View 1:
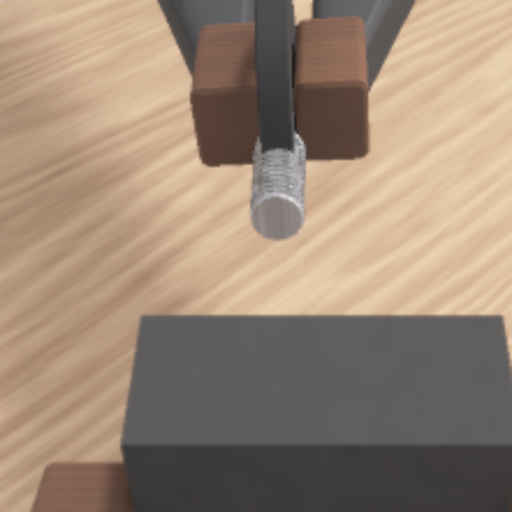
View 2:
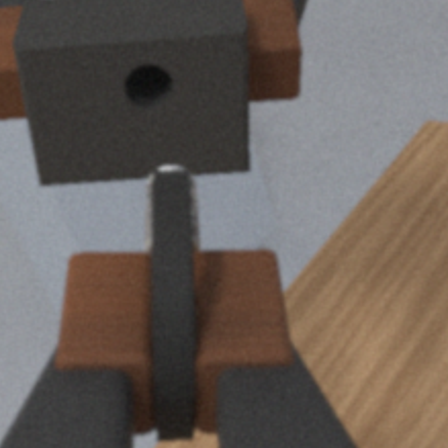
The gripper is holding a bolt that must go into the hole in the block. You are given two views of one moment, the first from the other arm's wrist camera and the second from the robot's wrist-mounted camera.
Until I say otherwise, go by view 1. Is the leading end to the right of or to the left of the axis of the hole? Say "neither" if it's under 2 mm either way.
left
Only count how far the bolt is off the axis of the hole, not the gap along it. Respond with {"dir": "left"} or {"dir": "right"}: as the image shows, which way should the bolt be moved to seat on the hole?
{"dir": "right"}
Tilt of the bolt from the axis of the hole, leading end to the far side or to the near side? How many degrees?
0.0°
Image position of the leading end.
(276, 219)
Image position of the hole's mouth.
(300, 373)
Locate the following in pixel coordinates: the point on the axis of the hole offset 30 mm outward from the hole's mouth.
(303, 183)
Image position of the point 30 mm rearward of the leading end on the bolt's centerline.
(283, 73)
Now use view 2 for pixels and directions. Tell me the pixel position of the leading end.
(171, 186)
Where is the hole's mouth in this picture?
(149, 87)
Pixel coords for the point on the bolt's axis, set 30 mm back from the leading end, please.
(174, 363)
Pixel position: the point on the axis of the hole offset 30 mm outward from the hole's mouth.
(146, 211)
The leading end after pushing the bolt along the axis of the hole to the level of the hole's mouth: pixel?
(169, 89)
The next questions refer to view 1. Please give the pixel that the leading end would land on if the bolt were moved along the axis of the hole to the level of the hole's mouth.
(270, 377)
